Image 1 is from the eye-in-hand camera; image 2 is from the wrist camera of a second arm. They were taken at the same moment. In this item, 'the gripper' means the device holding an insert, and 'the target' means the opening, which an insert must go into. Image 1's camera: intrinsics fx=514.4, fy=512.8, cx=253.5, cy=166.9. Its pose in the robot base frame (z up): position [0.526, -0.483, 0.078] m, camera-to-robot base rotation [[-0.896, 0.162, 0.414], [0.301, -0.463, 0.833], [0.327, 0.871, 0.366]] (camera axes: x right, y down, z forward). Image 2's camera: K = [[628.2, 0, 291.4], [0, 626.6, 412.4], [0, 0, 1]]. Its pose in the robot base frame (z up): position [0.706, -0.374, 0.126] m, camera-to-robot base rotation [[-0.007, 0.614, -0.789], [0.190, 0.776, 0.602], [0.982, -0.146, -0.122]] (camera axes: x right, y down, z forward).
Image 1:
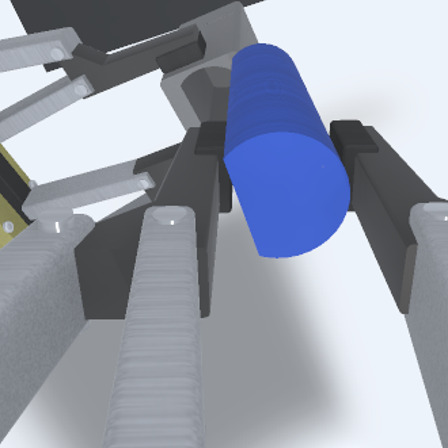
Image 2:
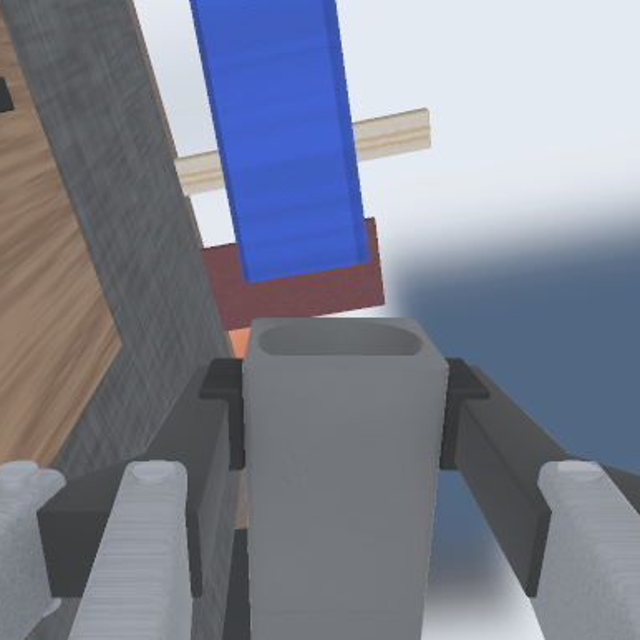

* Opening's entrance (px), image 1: [215, 102]
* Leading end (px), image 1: [261, 80]
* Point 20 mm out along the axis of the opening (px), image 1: [212, 129]
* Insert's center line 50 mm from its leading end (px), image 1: [268, 125]
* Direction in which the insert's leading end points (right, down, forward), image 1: [-0.02, -0.39, 0.92]
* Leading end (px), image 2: [306, 269]
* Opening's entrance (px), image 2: [339, 340]
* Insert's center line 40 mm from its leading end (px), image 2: [269, 43]
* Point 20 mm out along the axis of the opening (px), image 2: [342, 219]
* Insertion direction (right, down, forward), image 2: [0.00, 0.92, 0.39]
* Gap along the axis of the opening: 0.009 m
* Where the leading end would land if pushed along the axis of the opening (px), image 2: [305, 312]
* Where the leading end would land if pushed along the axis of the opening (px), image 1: [261, 70]
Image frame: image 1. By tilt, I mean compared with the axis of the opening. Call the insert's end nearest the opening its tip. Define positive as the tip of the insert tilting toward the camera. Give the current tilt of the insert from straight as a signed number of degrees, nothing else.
-11
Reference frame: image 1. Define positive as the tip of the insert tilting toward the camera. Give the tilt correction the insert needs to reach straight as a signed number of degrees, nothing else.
11
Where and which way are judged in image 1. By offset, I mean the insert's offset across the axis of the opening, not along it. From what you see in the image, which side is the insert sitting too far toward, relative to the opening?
The right
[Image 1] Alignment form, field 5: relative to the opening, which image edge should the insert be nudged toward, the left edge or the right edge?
Left edge
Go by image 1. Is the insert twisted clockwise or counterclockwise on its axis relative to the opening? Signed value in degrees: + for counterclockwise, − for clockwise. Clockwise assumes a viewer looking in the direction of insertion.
-5
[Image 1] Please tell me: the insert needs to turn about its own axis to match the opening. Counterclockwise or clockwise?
Counterclockwise
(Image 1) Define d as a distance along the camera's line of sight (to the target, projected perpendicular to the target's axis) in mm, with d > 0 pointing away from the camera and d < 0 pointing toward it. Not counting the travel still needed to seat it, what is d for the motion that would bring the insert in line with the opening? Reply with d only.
14
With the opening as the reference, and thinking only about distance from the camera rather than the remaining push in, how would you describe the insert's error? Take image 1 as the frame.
Closer to the camera than the target
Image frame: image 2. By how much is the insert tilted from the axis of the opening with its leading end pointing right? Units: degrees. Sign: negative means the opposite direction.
10
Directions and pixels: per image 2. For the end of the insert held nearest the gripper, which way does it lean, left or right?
left
